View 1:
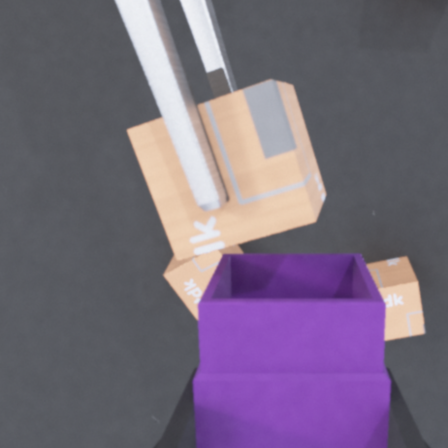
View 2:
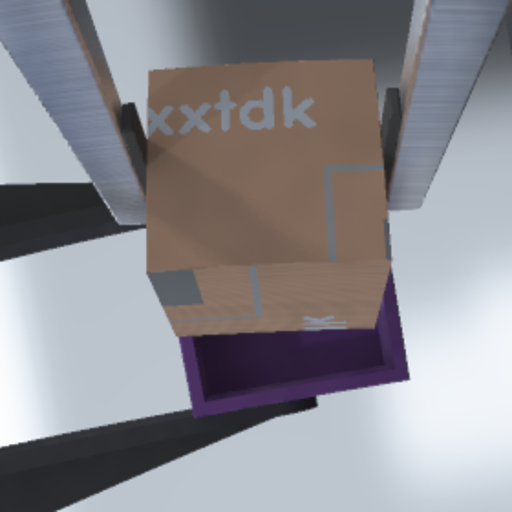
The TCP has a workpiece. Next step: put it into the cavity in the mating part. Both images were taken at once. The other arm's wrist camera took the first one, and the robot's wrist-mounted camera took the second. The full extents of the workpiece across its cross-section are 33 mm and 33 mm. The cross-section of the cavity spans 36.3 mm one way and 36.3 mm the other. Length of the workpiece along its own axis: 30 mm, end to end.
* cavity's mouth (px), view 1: (291, 274)
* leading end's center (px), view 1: (259, 224)
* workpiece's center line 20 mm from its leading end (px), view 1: (232, 147)
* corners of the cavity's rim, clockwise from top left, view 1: (230, 255), (353, 255), (372, 298), (210, 298)
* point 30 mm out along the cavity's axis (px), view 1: (291, 157)
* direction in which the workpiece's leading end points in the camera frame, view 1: [0.30, 0.93, 0.22]
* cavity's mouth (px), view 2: (283, 289)
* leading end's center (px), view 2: (271, 240)
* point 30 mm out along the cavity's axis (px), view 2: (287, 281)
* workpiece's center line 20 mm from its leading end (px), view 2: (267, 189)
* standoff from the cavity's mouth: 1.33 cm
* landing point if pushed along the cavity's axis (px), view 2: (270, 247)
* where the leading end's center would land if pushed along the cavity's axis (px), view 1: (259, 275)
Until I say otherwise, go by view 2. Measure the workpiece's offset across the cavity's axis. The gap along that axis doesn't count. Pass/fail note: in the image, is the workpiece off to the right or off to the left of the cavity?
Off to the left
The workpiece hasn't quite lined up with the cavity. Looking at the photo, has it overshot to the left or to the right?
It has overshot to the left.
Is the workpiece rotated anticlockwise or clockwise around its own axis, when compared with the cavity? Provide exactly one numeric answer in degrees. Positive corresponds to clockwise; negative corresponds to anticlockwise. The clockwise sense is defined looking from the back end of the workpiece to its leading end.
+8
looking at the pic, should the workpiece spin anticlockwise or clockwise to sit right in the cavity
anticlockwise
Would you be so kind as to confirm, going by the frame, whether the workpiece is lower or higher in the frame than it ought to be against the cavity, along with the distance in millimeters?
Higher, 8.0 mm
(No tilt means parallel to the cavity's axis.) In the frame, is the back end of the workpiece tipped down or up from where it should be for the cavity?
up
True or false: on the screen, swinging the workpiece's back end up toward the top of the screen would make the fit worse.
True
